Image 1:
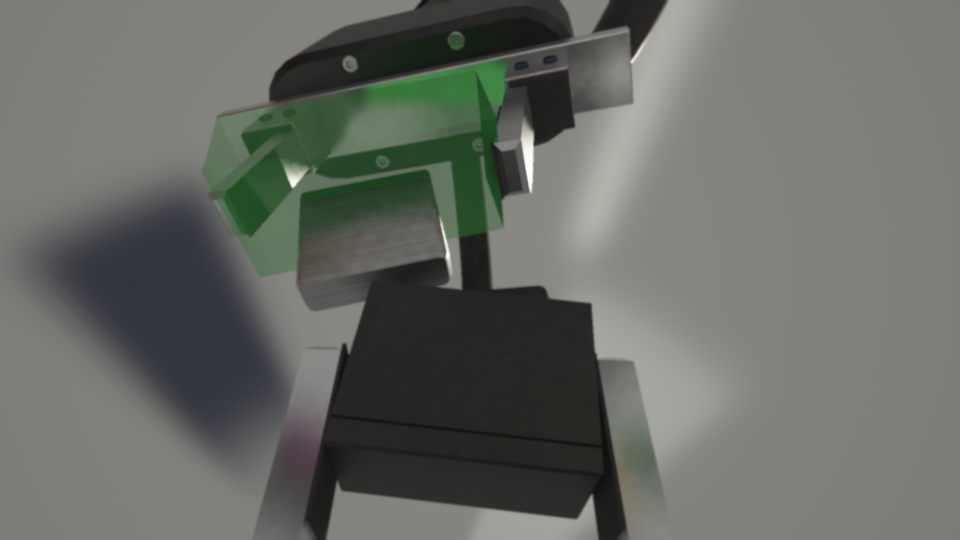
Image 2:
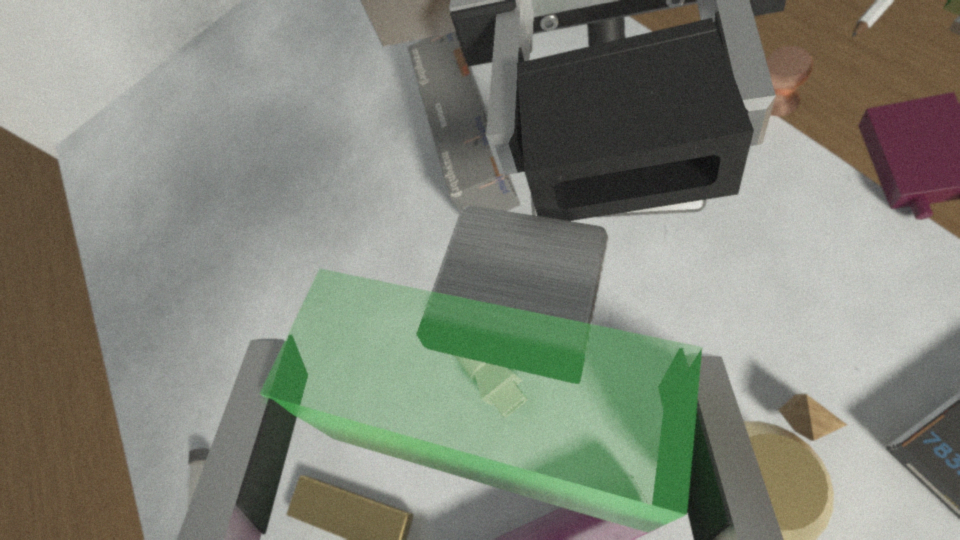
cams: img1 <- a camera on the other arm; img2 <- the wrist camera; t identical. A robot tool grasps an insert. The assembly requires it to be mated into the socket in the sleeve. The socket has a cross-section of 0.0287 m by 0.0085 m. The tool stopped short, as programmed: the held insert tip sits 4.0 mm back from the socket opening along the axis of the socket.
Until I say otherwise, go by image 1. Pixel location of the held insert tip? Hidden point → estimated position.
(376, 284)
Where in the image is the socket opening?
(478, 322)
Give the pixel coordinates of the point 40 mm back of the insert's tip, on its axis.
(365, 162)
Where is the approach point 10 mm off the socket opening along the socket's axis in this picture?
(482, 281)
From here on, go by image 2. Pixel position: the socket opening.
(634, 183)
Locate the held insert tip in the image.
(533, 226)
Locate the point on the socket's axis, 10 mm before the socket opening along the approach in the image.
(643, 229)
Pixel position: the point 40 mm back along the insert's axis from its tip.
(475, 434)
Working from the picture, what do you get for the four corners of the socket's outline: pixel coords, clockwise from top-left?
(552, 183), (721, 153), (716, 184), (558, 210)
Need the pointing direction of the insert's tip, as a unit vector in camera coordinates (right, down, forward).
[0.28, -0.85, 0.45]
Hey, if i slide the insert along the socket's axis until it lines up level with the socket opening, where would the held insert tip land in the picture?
(532, 209)
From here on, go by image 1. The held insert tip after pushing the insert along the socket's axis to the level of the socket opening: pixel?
(371, 301)
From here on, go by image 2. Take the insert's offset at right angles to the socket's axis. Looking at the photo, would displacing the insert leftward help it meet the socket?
No
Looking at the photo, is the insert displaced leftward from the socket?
Yes
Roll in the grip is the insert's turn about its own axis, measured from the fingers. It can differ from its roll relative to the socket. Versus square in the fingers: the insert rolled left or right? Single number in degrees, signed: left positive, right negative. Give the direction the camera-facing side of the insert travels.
+8.8
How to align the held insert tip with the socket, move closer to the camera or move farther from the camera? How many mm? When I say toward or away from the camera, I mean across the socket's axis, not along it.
closer, 3.0 mm
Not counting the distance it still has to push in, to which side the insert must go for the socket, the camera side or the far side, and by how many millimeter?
To the camera side, 3.0 mm.
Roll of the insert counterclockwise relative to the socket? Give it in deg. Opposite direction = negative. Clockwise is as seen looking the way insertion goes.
-7.8
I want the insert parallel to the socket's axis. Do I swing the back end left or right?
right
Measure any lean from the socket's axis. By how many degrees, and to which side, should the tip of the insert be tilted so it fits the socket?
16.6° to the left
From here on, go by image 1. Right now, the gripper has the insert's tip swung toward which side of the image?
Right
